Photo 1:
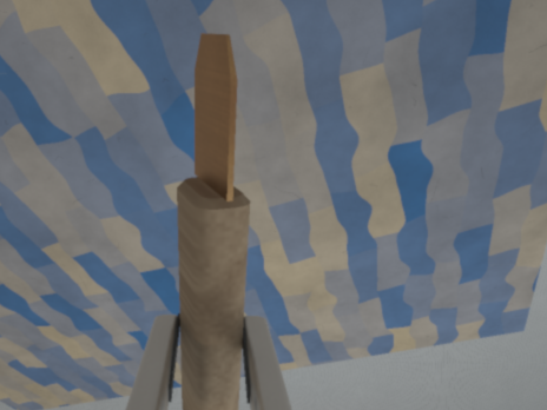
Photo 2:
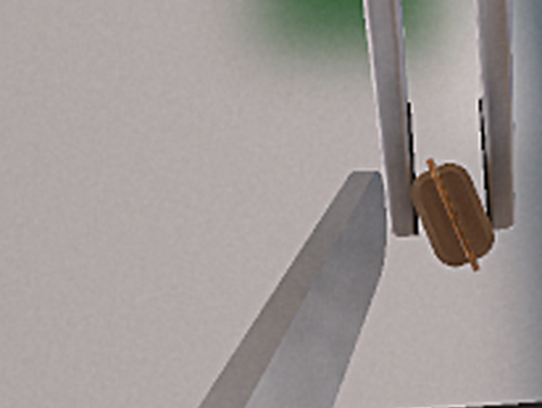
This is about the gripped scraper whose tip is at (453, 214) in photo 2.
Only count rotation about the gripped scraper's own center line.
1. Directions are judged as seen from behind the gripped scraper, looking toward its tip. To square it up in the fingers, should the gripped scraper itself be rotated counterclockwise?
Yes
